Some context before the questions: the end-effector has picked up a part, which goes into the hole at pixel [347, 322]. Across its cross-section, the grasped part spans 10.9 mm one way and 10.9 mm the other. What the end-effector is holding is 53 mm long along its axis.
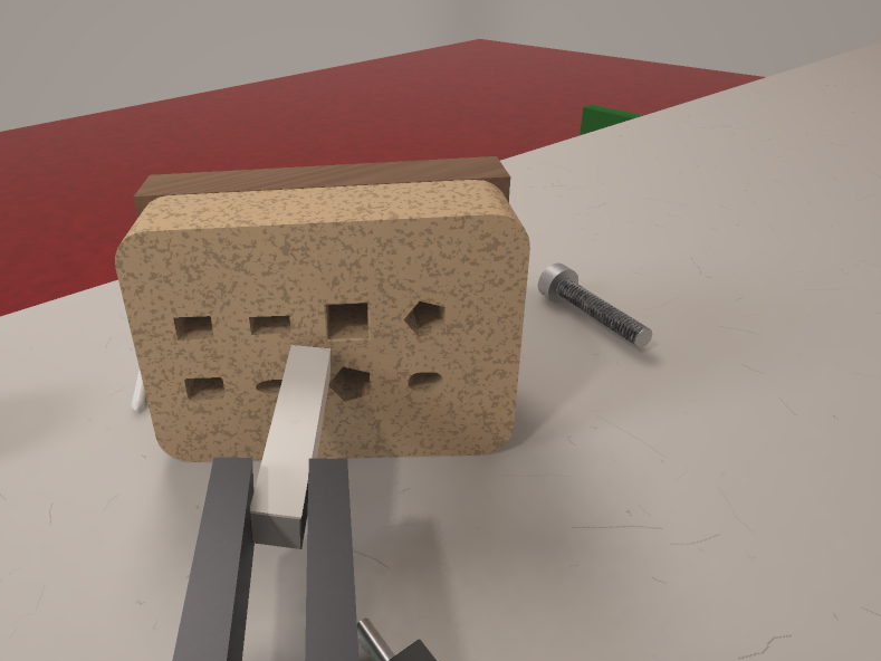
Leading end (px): [311, 360]
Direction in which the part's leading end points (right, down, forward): [0.14, -0.53, 0.84]
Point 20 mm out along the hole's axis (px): [348, 368]
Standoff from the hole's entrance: 1.2 mm
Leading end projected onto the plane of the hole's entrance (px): [311, 358]

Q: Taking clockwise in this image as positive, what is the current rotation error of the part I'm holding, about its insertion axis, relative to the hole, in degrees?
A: +5°

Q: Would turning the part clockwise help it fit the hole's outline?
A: No.

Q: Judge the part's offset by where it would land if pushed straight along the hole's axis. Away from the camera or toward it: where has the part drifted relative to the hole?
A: Away from it

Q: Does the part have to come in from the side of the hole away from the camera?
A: Yes

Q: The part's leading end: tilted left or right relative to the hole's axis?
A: Right

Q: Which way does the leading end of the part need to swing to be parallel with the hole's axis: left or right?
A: Left

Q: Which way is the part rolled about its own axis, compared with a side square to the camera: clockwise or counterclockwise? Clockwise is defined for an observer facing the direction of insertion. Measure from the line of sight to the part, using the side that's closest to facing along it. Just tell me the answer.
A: Counterclockwise

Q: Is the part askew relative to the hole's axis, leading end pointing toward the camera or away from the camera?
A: Toward

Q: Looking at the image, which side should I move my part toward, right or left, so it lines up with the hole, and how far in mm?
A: Right, 9.8 mm
